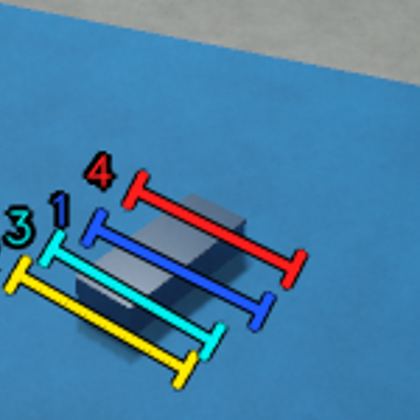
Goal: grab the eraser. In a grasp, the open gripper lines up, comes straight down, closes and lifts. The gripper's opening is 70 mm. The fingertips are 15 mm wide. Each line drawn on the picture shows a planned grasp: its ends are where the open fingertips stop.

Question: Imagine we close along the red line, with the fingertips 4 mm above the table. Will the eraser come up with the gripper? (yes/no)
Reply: yes
